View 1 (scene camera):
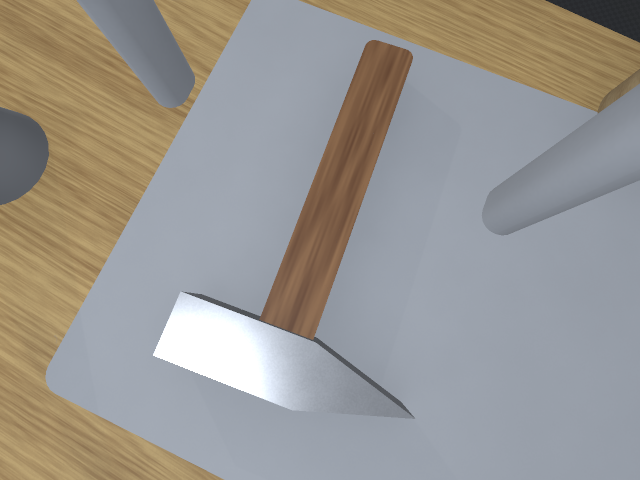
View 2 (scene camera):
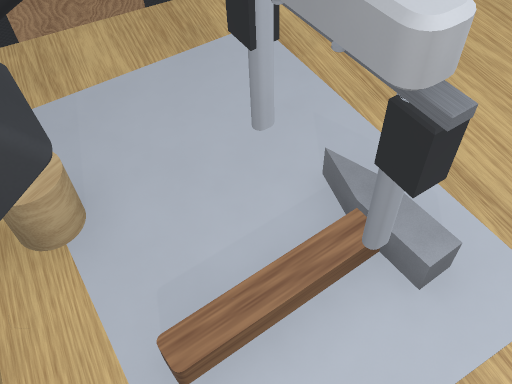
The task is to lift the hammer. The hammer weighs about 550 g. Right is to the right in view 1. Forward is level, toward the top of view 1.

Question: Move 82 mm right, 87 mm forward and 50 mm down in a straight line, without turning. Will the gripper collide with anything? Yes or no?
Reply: No
